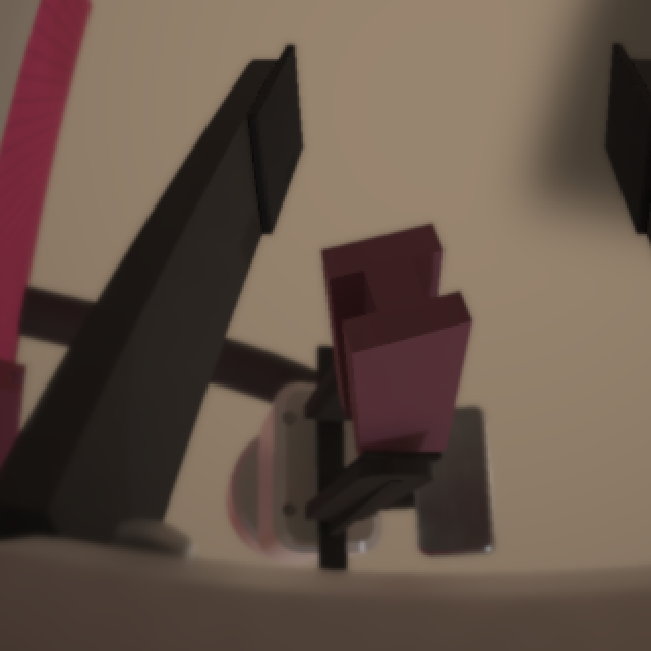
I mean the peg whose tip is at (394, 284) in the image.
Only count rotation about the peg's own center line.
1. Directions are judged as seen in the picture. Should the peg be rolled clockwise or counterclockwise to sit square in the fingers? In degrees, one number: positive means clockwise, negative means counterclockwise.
15
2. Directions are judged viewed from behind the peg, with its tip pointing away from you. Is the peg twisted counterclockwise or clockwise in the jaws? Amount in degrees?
Clockwise, 15°
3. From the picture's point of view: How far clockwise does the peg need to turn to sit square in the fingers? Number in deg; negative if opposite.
15
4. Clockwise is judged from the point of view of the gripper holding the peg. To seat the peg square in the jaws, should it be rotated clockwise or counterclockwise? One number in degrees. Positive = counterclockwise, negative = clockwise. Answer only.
15
